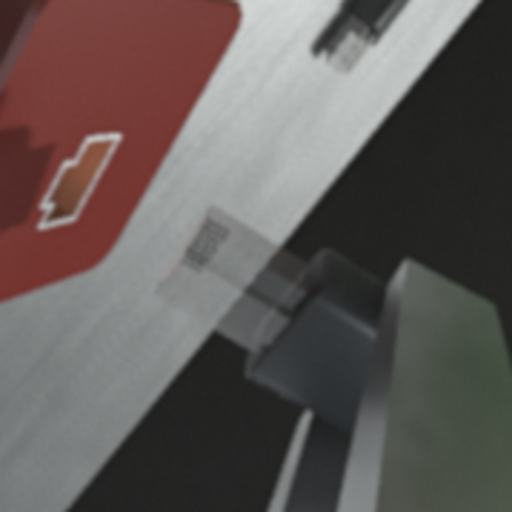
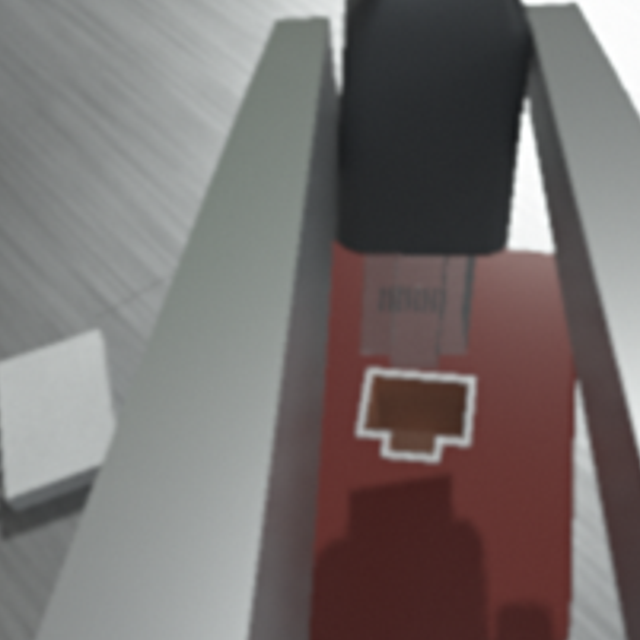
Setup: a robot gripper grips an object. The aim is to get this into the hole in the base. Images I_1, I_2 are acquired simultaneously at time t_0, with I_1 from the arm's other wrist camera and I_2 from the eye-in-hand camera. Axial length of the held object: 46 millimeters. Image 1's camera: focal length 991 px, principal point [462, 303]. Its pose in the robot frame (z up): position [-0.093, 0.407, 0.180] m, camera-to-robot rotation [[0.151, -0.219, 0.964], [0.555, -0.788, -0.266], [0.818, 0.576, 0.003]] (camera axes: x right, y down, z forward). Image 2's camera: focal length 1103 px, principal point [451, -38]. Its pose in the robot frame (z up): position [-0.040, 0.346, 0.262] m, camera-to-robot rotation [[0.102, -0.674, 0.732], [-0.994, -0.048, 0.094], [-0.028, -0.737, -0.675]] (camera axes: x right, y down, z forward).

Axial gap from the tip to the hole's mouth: 14.8 mm
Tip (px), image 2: [412, 335]
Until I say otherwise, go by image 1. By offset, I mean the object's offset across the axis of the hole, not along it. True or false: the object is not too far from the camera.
False
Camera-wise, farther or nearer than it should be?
Farther
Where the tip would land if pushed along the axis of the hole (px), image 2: [418, 397]
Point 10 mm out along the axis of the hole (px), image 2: [412, 365]
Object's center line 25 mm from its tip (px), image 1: [347, 347]
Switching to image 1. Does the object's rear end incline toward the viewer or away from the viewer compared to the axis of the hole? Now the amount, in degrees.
Away, 21°
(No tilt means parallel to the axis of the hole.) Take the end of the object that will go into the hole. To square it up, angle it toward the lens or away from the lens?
Away from the lens
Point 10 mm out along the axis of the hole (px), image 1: [146, 227]
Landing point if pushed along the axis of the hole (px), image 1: [84, 179]
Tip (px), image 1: [182, 248]
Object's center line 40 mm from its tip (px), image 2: [437, 14]
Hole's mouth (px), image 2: [417, 406]
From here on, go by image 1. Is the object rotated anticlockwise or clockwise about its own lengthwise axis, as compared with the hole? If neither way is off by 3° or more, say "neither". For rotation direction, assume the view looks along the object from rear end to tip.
Anticlockwise
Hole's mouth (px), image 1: [80, 180]
